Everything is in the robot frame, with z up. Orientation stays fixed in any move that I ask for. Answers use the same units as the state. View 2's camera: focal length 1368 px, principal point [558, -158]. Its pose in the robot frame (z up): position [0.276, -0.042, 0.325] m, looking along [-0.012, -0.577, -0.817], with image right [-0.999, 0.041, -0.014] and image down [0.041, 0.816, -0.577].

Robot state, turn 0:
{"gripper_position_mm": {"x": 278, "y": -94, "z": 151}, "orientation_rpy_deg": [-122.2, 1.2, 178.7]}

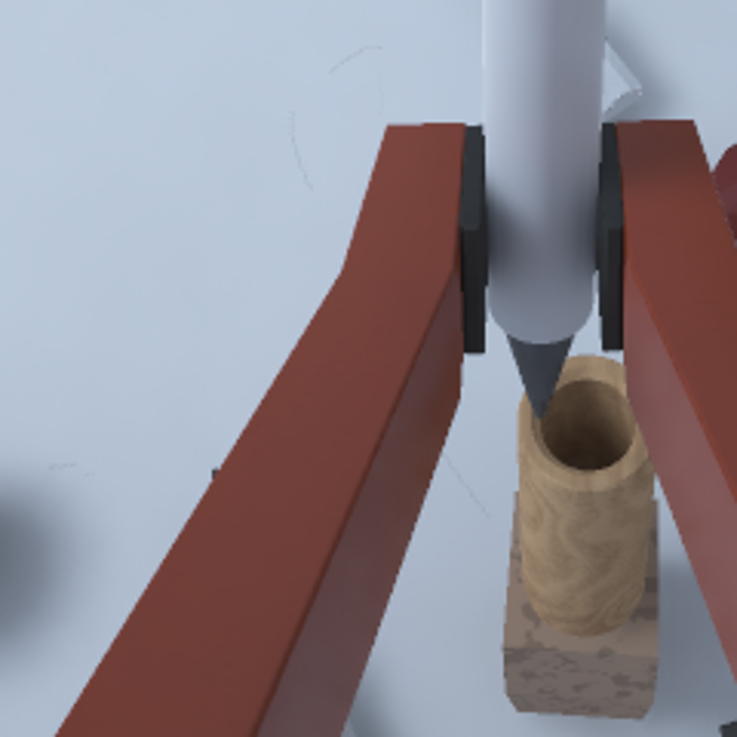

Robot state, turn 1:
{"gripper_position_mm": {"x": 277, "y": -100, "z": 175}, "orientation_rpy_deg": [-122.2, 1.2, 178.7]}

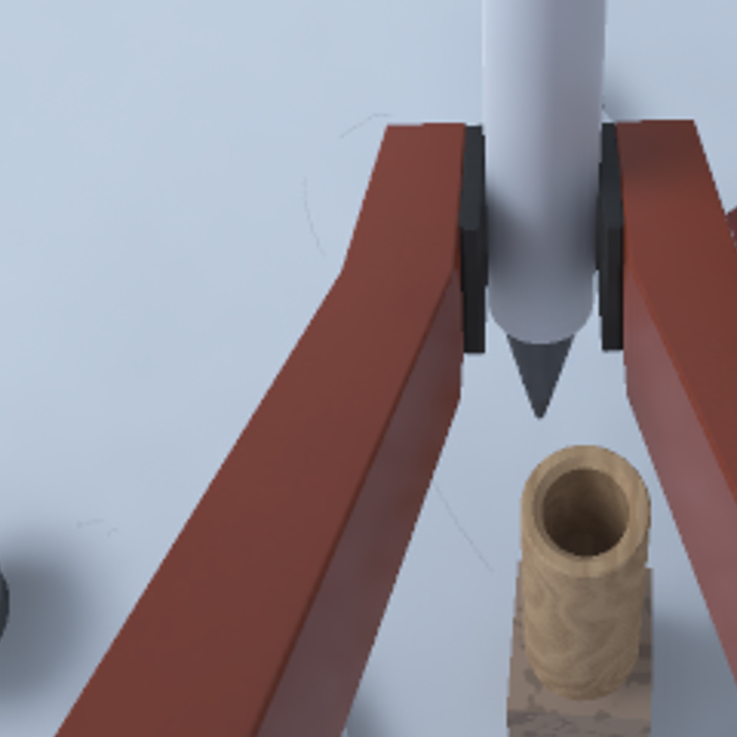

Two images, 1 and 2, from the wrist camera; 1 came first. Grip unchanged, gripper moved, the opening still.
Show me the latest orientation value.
[-122.2, 1.2, 178.7]

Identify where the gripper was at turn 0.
{"x": 278, "y": -94, "z": 151}

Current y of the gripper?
-100 mm
